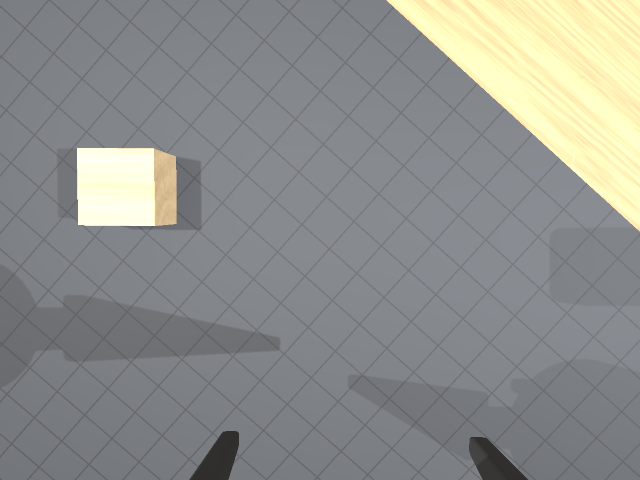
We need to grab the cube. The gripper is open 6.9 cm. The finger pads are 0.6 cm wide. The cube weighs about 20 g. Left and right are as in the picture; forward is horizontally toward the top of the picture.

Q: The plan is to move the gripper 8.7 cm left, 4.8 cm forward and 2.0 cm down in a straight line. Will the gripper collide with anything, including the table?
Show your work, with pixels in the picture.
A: Path of the gripper's tip: [353, 442] to [92, 274]
Height above the table: 9.7 cm to 7.7 cm
Nothing is in the way.
Answer: No
